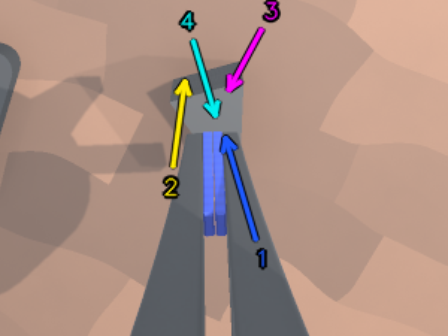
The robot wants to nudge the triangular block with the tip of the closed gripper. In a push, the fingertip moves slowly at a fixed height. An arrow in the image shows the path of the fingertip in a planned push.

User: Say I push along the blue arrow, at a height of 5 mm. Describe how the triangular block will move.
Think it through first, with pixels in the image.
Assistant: The push goes from (255, 239) to (225, 138).
In the image, it goes mostly up.
The center of mass is at (216, 115). Projected to the push's height, it's at (216, 109).
The push's line passes through the center of mass.
Pushing up, through the center of mass, slides it with almost no turn.
Answer: It slides along with almost no turn.
